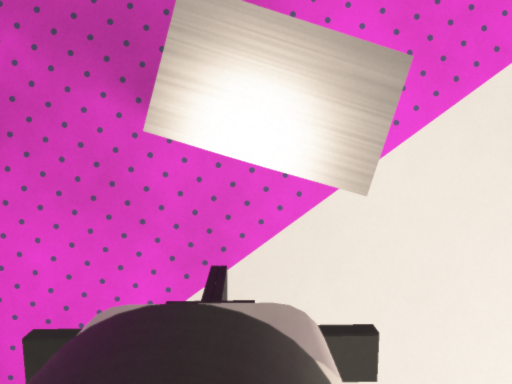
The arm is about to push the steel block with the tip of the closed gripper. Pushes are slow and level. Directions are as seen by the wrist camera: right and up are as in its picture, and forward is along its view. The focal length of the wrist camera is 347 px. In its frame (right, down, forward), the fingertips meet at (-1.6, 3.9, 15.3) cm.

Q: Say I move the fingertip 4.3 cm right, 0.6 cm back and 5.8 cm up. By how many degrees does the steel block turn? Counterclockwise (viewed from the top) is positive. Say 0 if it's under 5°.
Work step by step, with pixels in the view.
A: The push goes from (219, 281) to (320, 147).
In the view, it goes mostly up.
The center of mass is at (270, 107).
The push's line passes right of the center of mass.
Pushing up, right of the center of mass, turns it counterclockwise.
Answer: 27

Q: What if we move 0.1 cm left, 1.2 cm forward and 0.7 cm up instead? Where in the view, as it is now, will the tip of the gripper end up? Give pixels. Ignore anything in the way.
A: (219, 259)

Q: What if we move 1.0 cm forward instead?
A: (221, 276)

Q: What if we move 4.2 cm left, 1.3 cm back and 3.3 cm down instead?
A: (111, 371)

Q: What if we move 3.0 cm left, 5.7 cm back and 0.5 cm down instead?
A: (90, 350)

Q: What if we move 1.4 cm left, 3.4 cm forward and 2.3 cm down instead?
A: (199, 307)
